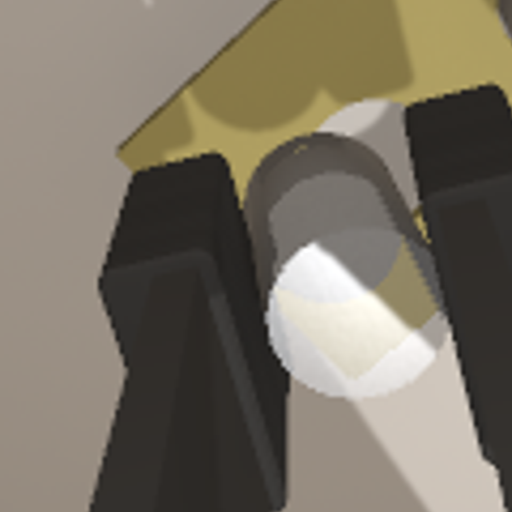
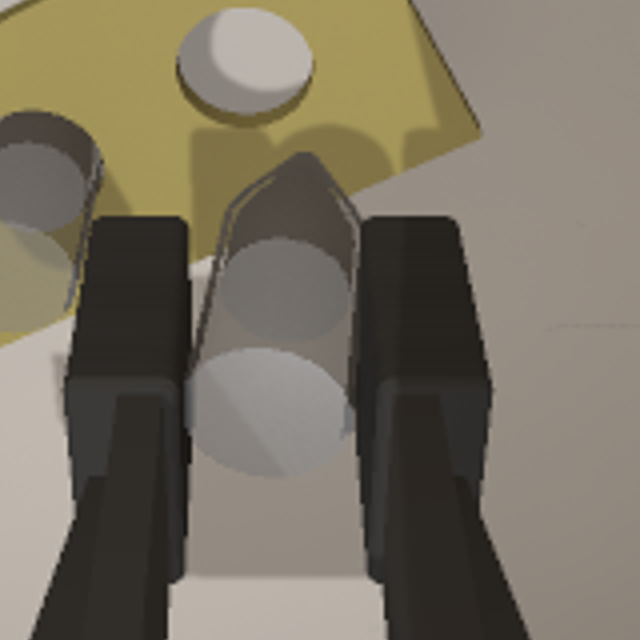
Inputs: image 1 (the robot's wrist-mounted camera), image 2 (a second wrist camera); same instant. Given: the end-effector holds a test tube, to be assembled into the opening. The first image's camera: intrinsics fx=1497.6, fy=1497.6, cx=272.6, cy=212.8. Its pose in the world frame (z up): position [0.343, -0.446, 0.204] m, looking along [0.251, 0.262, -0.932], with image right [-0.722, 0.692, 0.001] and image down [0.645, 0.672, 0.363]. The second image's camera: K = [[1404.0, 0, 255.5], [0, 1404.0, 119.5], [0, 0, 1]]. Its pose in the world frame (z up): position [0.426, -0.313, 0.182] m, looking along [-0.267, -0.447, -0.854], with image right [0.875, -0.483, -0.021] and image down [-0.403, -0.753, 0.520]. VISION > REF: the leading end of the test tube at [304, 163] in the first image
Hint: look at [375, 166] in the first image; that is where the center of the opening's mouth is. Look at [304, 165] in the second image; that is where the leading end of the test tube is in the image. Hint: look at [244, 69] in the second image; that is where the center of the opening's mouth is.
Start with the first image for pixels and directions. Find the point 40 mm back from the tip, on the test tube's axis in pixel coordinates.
[351, 291]

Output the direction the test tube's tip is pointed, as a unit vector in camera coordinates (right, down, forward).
[-0.09, -0.34, 0.94]

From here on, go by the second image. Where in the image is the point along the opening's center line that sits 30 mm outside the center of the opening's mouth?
[237, 198]

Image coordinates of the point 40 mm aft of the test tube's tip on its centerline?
[271, 377]

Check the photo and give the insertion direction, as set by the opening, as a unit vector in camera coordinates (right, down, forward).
[0.02, -0.52, 0.85]

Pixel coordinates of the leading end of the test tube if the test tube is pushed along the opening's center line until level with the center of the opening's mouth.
[304, 115]

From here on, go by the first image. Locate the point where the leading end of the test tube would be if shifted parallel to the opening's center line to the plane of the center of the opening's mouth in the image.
[302, 132]

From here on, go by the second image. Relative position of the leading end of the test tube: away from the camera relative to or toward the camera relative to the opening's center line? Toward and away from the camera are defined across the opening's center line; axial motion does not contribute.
away

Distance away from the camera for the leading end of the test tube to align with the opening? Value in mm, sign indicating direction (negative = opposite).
-7.0
